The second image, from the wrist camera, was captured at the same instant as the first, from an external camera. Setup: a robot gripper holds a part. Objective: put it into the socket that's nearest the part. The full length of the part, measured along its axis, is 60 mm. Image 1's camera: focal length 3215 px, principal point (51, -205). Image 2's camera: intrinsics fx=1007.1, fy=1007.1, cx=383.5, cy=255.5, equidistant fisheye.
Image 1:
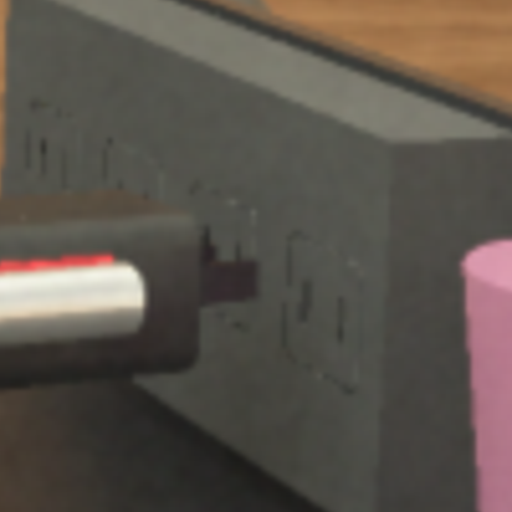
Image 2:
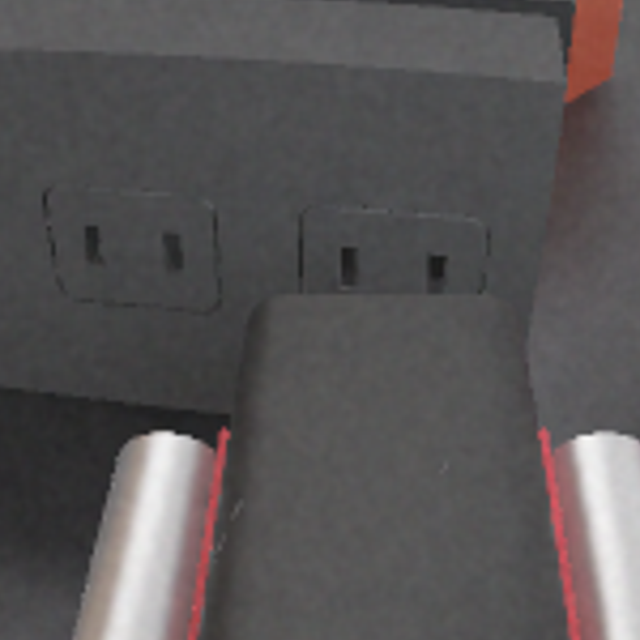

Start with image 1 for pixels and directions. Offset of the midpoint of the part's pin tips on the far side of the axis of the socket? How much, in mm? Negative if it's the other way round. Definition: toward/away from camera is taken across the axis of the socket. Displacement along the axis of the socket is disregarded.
-2.0

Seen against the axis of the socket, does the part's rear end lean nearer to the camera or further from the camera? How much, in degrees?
4.9° nearer

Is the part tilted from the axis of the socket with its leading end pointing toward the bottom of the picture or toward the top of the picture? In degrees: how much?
1.1° up
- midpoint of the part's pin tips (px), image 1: (236, 271)
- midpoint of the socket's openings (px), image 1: (322, 311)
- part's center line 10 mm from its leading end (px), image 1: (182, 276)
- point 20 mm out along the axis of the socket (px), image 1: (210, 318)
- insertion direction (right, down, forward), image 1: [0.93, 0.00, 0.38]
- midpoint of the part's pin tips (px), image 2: (383, 298)
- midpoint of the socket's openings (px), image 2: (391, 273)
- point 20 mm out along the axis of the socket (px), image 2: (379, 364)
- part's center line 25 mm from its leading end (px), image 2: (383, 439)
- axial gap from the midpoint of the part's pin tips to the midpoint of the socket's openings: 15.7 mm
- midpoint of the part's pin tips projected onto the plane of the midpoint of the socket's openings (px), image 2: (393, 229)
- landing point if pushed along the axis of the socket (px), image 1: (324, 265)

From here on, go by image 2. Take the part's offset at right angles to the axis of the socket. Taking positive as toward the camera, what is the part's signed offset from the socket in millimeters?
+7.5 mm

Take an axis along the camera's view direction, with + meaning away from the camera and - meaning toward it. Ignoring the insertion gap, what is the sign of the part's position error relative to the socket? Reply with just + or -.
-
